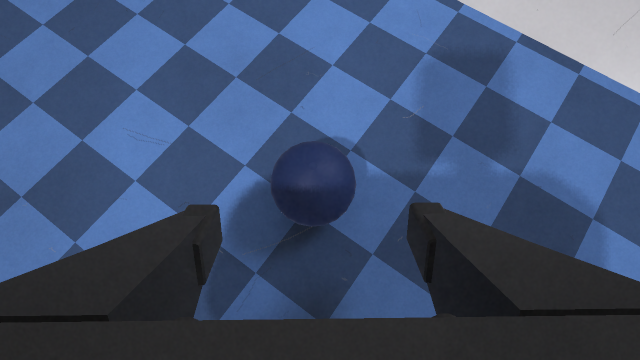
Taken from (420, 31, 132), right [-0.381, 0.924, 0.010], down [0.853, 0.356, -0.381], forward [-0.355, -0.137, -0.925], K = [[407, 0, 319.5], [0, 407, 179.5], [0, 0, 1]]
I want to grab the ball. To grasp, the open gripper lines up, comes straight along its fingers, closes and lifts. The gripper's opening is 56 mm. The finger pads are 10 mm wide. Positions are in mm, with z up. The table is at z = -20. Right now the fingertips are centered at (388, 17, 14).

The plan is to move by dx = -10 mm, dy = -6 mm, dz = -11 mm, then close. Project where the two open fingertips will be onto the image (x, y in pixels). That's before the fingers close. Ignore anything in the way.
(225, 199) and (392, 197)

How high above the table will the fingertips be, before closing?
23 mm

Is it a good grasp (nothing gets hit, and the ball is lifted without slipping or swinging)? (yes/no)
no
